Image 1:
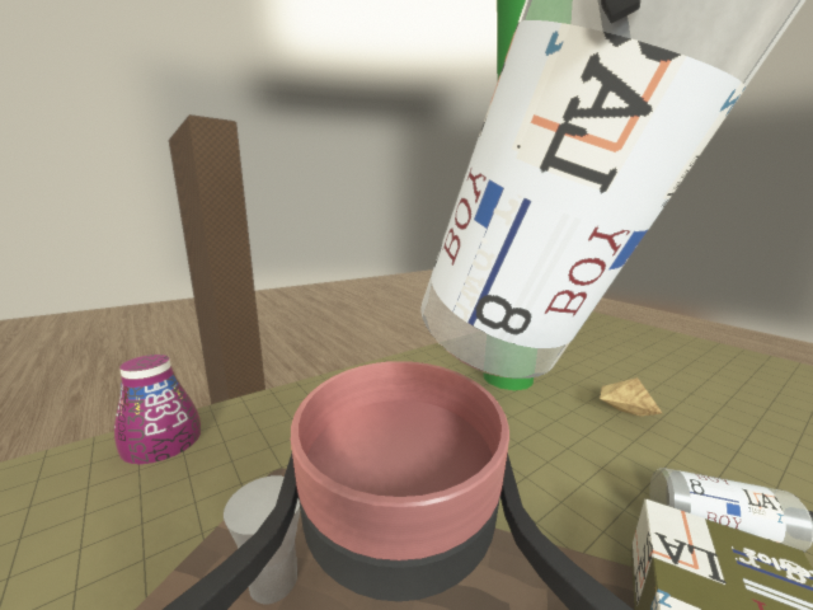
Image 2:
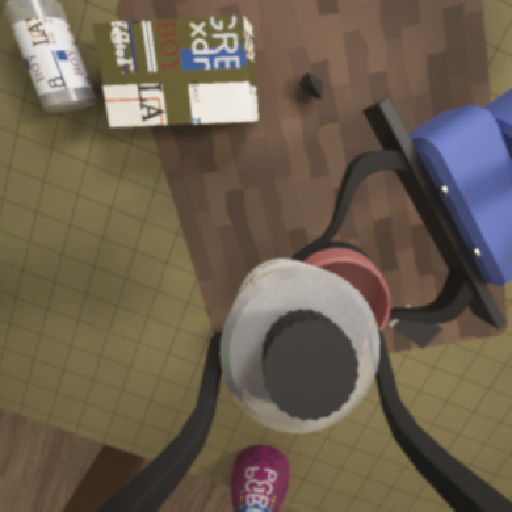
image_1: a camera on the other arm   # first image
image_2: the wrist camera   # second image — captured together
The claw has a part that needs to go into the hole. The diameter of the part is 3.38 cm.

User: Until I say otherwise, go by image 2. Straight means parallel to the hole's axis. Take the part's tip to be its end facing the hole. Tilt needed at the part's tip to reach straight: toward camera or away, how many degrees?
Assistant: Toward, 18°
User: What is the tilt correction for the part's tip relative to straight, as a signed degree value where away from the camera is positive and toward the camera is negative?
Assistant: -18°
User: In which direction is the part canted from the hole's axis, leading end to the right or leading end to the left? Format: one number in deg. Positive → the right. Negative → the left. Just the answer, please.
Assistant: -7
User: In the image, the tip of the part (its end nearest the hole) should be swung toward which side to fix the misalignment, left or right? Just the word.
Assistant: right
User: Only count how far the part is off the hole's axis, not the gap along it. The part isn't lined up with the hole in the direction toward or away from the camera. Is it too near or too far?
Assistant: Too near
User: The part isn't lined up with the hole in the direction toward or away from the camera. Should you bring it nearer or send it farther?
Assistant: Farther
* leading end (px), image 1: [485, 331]
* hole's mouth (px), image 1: [400, 413]
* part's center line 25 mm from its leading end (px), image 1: [532, 238]
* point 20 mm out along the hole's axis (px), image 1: [401, 326]
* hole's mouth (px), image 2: [340, 307]
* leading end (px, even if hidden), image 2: [281, 302]
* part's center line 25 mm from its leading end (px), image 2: [286, 313]
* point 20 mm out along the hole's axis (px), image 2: [348, 332]
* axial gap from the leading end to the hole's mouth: 11.3 mm
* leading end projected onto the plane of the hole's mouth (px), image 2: [281, 289]
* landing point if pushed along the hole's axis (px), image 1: [481, 372]
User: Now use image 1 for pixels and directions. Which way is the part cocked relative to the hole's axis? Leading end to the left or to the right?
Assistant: left
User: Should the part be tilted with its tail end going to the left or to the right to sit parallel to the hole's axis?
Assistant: left
